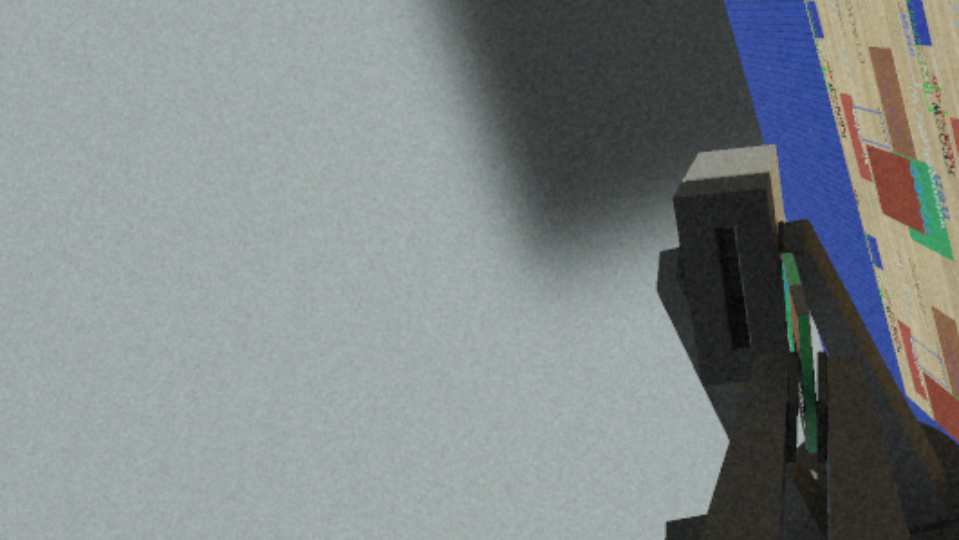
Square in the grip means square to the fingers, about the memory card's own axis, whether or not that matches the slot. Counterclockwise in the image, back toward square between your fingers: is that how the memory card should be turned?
No

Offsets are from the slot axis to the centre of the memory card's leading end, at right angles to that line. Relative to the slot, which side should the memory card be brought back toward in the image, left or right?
Left

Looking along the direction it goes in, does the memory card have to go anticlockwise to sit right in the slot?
Yes

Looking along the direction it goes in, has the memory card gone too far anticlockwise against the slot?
No

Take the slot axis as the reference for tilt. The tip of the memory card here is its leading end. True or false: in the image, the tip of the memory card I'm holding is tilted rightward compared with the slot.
False

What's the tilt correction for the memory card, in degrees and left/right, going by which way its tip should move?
6° right
